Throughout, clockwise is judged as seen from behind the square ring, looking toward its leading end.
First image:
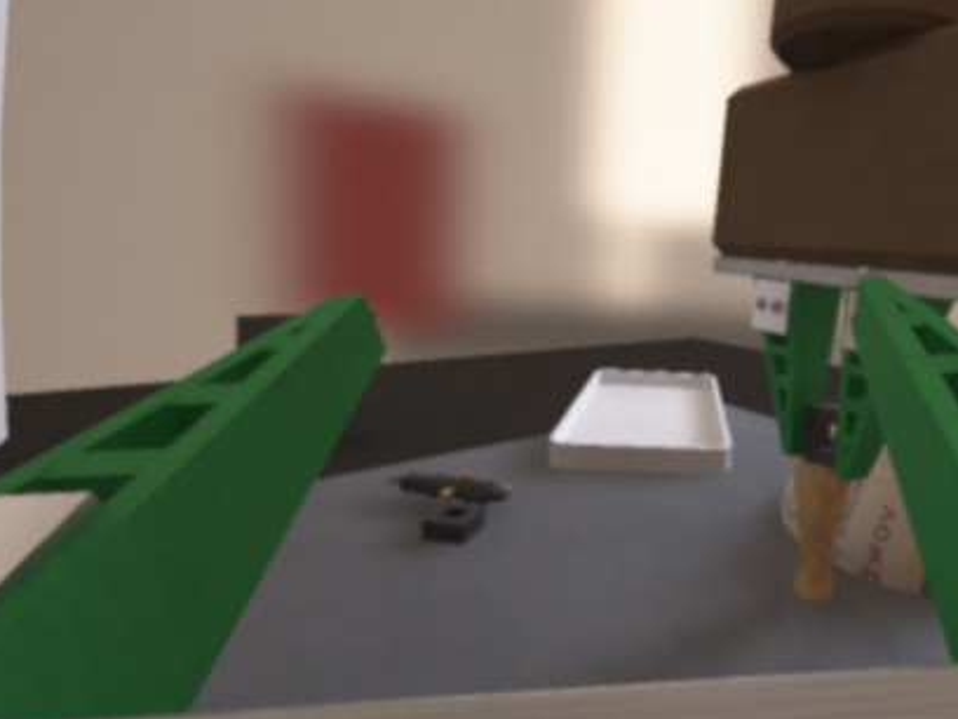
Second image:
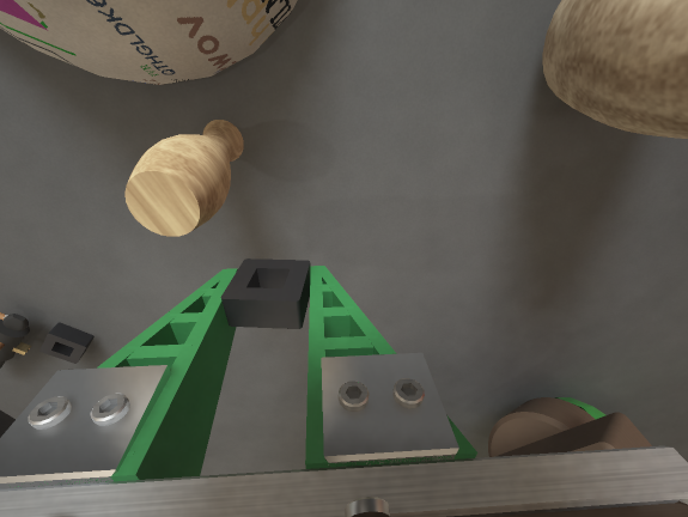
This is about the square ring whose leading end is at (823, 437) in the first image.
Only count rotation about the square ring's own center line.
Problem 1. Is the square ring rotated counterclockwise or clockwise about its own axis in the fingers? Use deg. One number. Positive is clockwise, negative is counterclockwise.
8
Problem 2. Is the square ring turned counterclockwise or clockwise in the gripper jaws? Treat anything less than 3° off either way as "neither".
clockwise
